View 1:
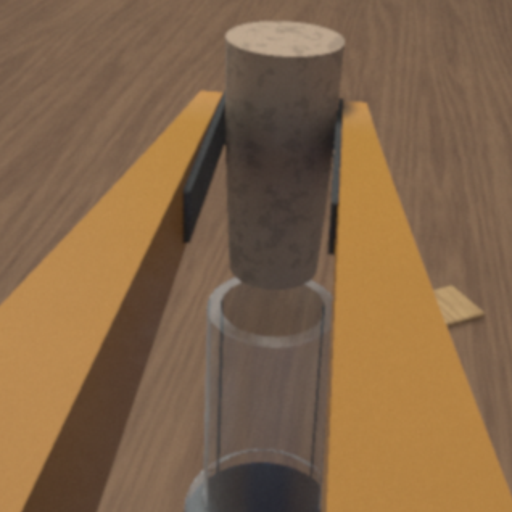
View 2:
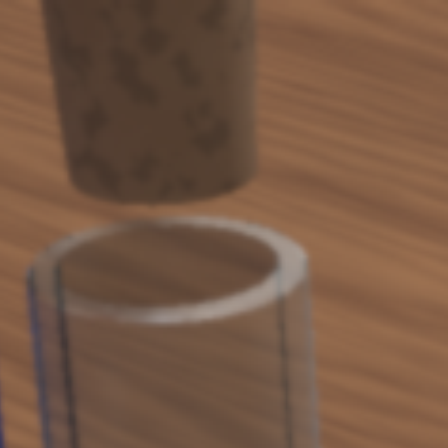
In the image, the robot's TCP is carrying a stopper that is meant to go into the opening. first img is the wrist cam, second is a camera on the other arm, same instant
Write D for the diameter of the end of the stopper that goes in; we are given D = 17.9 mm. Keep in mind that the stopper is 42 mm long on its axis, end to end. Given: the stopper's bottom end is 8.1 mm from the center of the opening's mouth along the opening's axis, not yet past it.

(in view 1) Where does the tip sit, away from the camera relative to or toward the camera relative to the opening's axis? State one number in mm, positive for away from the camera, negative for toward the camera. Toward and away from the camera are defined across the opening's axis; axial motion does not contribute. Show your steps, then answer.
View 1: tip at (273, 265), opening at (272, 305)
View 2: tip at (163, 172), opening at (167, 265)
Let g be the gap along the axis, d the offset away from view 1's camera, and s the offset to the right in view 1
s ≈ -0.3 mm
In view 1 it looks 6.8 mm out along the axis: 0.83 g + 0.55 d = 6.8
In view 2 it looks 7.5 mm out along the axis: 0.93 g - 0.25 d - 0.26 s = 7.5
Solving: g = 8.0 mm, d = 0.2 mm
=> 0.2

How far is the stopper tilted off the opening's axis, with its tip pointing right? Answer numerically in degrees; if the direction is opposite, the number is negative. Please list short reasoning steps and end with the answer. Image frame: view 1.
Tip at (273, 265)
30 mm back along its center line: (281, 106)
If it were straight, that would be at (281, 106)
The difference has a component of 0.3 px right
At about 6.12 px/mm, that's 0.3 / 6.12 = 0.0 mm
Its tail end leans asin(0.0 / 30) = 0° that way
=> 0
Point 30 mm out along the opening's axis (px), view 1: (280, 151)
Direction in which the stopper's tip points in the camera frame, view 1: [-0.05, 0.93, 0.36]
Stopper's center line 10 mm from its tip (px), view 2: (153, 54)
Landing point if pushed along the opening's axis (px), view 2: (171, 264)
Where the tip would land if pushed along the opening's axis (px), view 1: (271, 304)
